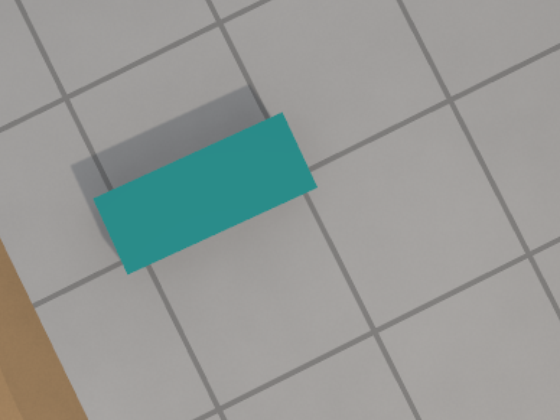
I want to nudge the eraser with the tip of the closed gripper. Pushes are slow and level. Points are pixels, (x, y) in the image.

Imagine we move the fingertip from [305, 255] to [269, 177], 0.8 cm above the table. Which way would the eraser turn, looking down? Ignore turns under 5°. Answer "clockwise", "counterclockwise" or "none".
counterclockwise
